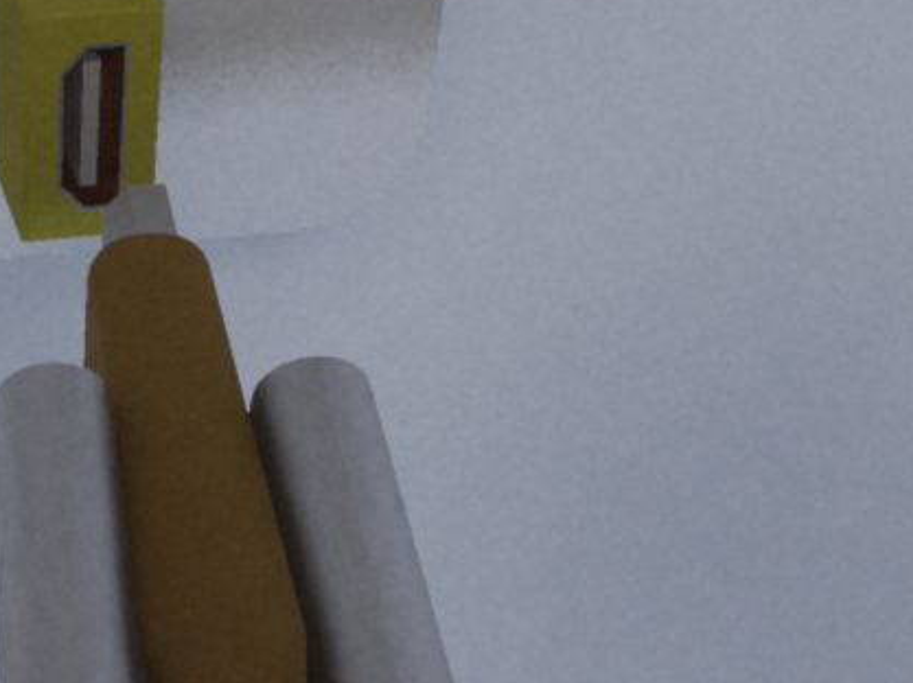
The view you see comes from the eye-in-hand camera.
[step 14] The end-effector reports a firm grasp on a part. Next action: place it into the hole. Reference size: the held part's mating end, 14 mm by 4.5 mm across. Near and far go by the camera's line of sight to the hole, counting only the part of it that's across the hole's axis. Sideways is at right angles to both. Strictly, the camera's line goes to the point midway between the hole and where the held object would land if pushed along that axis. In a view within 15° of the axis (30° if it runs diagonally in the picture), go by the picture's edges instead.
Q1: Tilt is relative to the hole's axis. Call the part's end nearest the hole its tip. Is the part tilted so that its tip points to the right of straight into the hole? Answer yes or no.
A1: yes

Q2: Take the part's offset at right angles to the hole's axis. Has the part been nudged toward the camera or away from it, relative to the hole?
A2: Away from it
